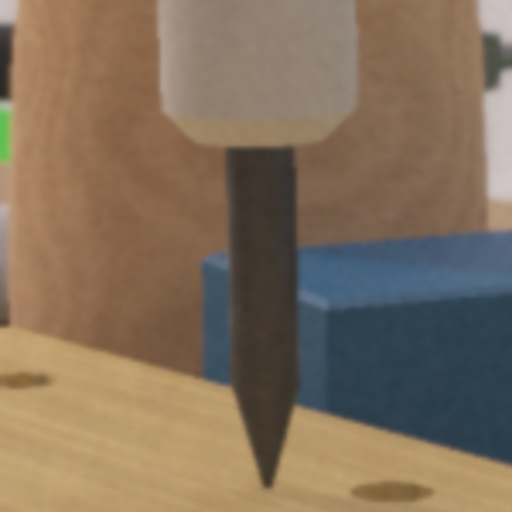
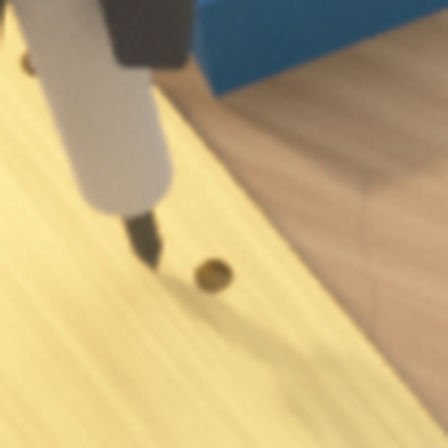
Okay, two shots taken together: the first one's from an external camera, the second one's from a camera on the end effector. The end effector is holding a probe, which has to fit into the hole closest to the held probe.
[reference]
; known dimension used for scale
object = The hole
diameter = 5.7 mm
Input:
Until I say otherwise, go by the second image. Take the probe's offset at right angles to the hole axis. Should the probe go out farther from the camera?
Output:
No
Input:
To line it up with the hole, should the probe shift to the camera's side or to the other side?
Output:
the camera's side
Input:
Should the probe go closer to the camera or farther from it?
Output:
Closer
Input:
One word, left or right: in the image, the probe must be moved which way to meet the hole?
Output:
right
